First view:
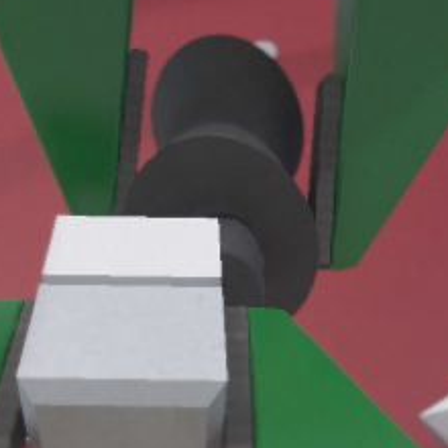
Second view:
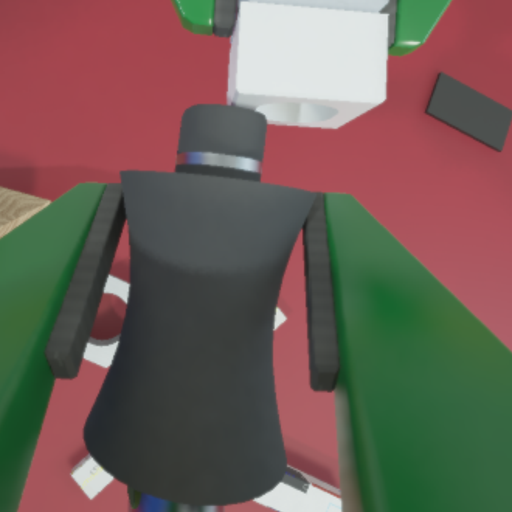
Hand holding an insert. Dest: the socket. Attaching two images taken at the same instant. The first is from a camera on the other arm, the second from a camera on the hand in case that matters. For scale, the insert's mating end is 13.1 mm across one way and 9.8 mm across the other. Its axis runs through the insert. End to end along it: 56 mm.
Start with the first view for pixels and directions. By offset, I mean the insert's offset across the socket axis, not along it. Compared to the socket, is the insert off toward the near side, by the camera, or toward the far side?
Toward the far side, 1.3 mm.
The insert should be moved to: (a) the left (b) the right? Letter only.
a
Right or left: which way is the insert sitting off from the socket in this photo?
right
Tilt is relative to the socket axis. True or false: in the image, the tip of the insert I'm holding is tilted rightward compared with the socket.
False
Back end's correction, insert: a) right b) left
b
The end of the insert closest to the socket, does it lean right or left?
It leans left.
